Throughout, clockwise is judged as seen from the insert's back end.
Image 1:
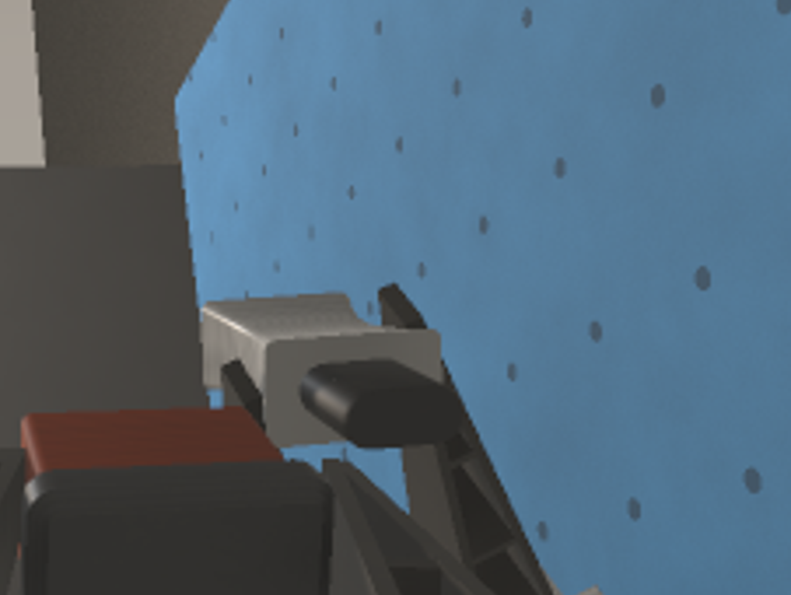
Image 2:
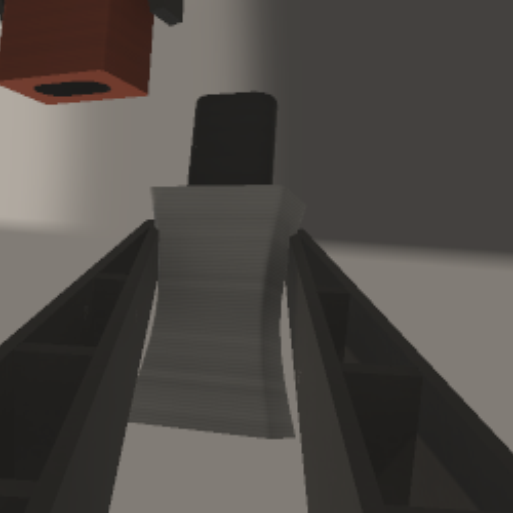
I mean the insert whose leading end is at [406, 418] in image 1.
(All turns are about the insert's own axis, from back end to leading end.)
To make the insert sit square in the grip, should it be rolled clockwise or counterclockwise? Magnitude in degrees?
clockwise, 21.9°
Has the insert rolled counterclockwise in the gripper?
yes
